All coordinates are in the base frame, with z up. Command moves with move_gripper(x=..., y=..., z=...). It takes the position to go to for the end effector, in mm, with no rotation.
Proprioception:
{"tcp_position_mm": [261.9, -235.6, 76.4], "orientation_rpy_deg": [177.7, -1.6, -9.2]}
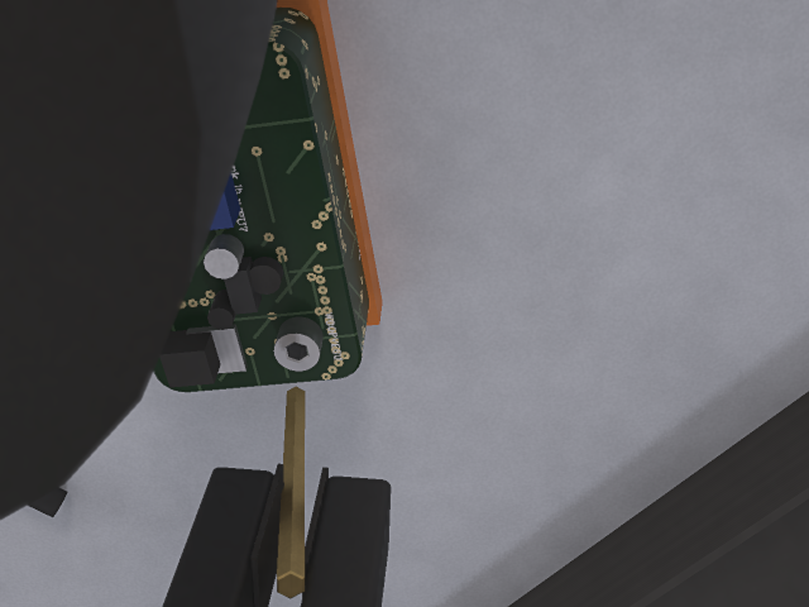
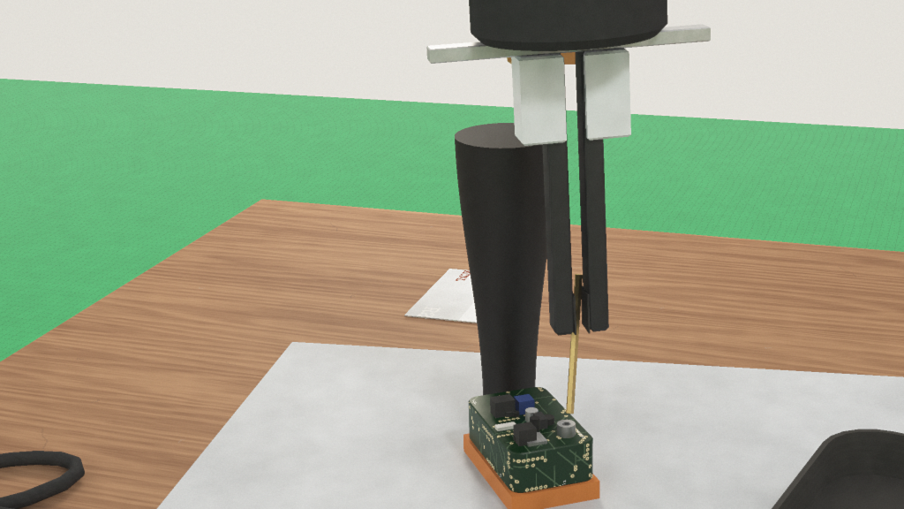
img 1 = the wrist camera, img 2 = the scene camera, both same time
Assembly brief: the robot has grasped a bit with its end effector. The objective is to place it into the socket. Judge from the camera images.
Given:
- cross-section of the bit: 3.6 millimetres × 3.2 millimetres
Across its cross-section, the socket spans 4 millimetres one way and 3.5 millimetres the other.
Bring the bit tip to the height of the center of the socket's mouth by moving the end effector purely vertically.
move_gripper(x=261.9, y=-235.6, z=69.6)
